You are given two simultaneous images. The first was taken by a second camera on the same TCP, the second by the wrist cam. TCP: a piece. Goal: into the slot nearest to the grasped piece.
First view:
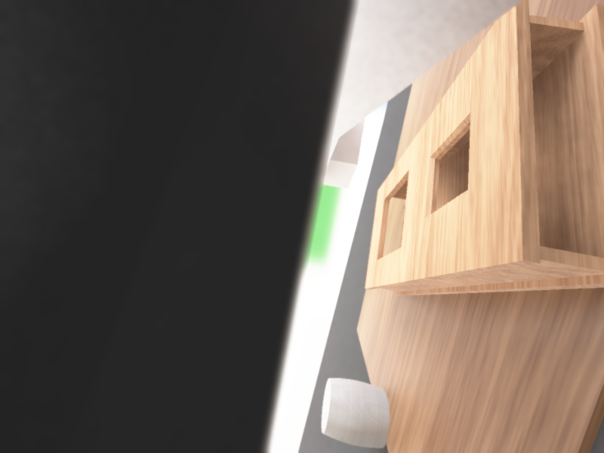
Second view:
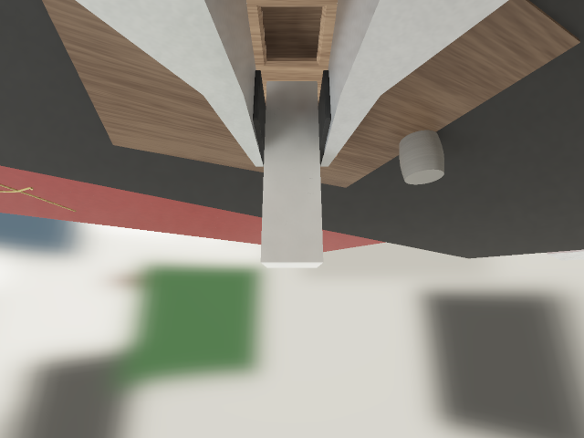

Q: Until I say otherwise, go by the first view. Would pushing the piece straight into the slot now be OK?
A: Yes. It's lined up and straight, so push it straight in.
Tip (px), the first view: [356, 154]
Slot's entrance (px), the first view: [445, 170]
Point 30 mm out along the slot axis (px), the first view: [362, 155]
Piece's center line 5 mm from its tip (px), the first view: [342, 152]
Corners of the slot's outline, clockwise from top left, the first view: [467, 118], [465, 187], [427, 213], [431, 158]
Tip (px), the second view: [292, 99]
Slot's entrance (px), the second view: [291, 39]
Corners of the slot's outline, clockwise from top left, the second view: [260, 9], [322, 9], [316, 63], [266, 63]
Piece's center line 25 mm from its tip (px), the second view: [292, 153]
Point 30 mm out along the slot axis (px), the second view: [291, 95]
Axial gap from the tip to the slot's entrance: 32.2 mm
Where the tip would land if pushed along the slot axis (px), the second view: [292, 39]
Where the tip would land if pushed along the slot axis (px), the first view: [445, 170]
